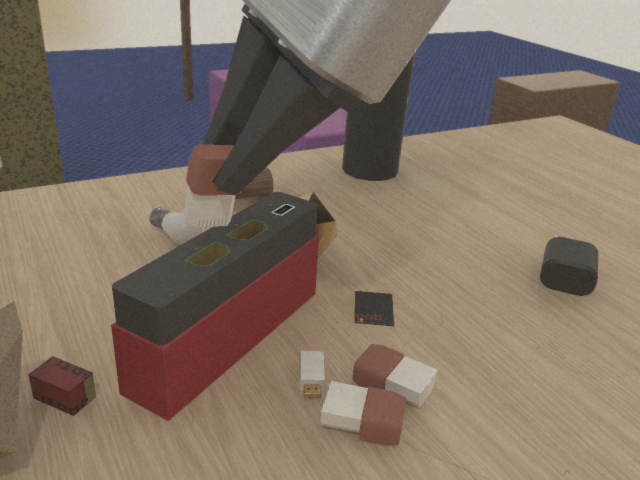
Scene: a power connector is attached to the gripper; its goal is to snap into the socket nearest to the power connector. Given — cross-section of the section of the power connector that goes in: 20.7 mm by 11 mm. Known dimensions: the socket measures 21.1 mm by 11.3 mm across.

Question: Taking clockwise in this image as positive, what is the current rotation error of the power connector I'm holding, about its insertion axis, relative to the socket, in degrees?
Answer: +34°

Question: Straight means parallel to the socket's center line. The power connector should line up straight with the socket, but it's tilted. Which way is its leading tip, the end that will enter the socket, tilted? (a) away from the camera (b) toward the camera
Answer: a

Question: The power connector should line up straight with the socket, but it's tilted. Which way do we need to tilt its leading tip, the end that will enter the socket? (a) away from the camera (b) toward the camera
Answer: b

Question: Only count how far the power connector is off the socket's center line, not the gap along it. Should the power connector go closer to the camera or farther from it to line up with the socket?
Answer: Closer

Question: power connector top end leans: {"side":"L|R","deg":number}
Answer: {"side":"R","deg":9}

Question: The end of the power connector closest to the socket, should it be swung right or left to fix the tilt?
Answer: It should be swung right.

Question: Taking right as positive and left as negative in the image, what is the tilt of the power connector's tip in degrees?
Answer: -9°
